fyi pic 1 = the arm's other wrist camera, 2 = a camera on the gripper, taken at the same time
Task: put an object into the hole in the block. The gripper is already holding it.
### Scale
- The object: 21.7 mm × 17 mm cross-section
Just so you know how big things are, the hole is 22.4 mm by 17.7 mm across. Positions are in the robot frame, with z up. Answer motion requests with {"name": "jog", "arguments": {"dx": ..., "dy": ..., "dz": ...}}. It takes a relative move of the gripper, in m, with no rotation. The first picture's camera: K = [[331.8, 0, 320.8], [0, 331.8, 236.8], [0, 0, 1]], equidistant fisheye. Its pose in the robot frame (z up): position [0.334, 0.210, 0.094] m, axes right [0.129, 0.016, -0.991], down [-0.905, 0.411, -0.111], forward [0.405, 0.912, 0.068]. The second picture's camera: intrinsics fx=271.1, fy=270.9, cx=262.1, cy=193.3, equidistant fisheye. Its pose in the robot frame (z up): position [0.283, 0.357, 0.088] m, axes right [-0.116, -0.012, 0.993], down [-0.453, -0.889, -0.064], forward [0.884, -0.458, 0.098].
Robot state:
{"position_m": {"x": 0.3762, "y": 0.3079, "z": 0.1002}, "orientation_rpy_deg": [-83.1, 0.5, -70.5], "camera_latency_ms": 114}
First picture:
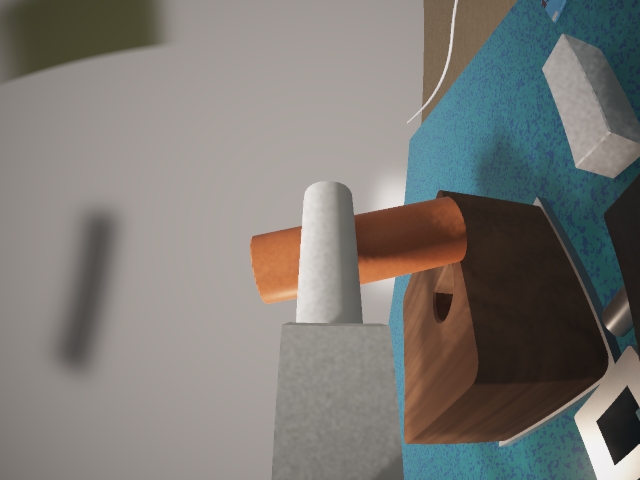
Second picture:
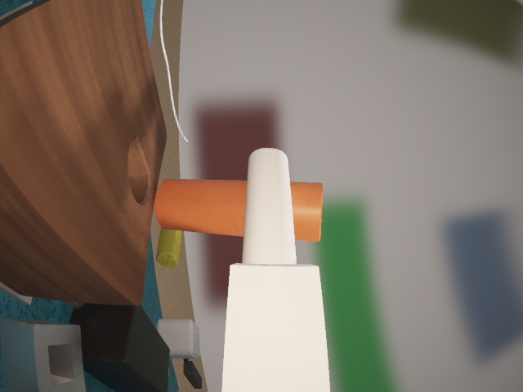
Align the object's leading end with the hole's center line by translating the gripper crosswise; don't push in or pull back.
{"name": "jog", "arguments": {"dx": -0.0147, "dy": 0.0216, "dz": 0.0000}}

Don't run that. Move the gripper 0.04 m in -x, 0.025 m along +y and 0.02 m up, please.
{"name": "jog", "arguments": {"dx": -0.0400, "dy": 0.0250, "dz": 0.0200}}
